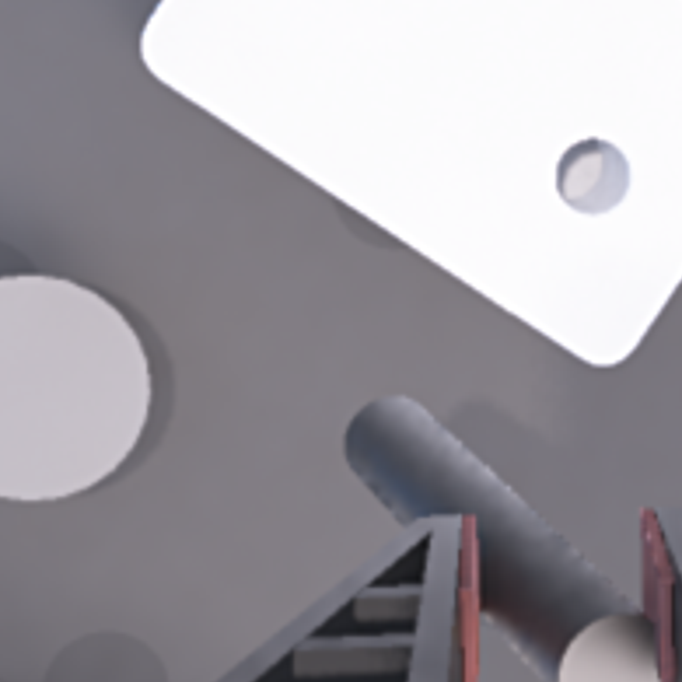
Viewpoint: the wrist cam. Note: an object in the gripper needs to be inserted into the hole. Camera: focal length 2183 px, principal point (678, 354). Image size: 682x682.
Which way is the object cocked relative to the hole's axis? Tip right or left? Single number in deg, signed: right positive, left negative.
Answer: -12
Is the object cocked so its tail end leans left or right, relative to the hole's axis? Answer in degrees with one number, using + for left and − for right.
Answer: -12
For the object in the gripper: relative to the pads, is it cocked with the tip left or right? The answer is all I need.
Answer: left
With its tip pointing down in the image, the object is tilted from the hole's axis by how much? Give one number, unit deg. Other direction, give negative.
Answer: -7
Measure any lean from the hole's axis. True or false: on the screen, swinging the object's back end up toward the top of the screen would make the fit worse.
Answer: False
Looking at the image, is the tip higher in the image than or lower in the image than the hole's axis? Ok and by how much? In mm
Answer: 21 mm lower
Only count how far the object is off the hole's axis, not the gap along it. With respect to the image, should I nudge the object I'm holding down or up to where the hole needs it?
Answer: up
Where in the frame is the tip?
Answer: (389, 441)
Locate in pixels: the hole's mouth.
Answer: (593, 177)
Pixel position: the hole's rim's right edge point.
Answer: (632, 176)
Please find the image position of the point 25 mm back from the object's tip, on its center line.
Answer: (471, 524)
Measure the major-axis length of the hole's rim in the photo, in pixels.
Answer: 79
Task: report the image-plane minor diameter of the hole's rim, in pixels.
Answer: 77
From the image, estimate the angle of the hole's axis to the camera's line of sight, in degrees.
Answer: 12
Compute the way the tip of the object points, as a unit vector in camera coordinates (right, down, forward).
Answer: [-0.42, -0.27, 0.87]
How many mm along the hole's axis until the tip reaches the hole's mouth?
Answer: Hard to tell when looking along the axis: probably 36 to 64 mm. A look from the side would settle it.
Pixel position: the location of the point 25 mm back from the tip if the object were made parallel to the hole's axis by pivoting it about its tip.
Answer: (415, 499)
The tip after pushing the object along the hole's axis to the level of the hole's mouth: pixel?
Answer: (347, 349)
